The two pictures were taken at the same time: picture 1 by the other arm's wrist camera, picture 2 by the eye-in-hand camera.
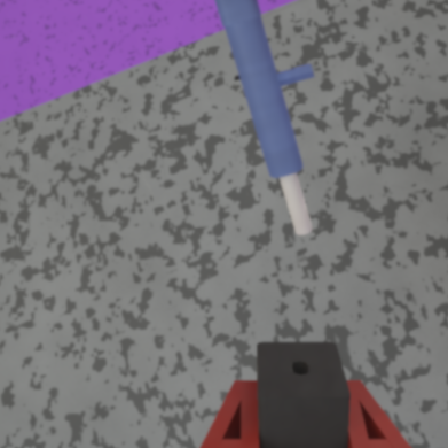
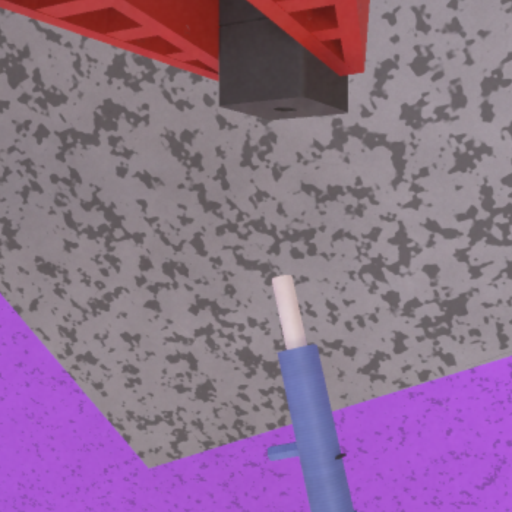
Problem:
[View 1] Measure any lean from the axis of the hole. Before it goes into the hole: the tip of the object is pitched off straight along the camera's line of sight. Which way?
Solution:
Away from the lens

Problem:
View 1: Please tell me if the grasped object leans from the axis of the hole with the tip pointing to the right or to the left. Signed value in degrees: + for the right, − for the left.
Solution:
16

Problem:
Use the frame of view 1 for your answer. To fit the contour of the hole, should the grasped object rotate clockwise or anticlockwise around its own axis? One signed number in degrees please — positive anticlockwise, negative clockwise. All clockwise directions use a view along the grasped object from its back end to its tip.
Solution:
4

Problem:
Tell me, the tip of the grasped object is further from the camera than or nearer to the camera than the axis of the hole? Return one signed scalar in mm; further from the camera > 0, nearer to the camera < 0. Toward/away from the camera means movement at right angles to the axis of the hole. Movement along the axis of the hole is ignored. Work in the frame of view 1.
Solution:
-1.4

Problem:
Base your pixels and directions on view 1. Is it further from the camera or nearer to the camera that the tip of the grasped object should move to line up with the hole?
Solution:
Further
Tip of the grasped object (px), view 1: [304, 229]
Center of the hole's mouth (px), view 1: [300, 367]
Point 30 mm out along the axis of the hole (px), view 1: [303, 227]
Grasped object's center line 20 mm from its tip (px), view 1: [275, 132]
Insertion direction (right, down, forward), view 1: [0.00, 0.98, 0.19]
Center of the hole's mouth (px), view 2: [285, 109]
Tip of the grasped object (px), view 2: [281, 277]
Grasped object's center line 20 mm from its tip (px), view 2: [306, 390]
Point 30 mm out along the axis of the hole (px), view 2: [285, 276]
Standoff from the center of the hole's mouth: 30.0 mm
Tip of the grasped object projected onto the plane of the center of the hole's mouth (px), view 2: [281, 108]
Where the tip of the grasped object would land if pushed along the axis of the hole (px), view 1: [300, 371]

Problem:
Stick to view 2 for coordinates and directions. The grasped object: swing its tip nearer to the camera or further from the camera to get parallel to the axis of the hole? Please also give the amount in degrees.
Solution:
12° nearer

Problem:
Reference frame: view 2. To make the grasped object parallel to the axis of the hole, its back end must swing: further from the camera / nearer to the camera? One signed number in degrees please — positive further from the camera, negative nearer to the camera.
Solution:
12
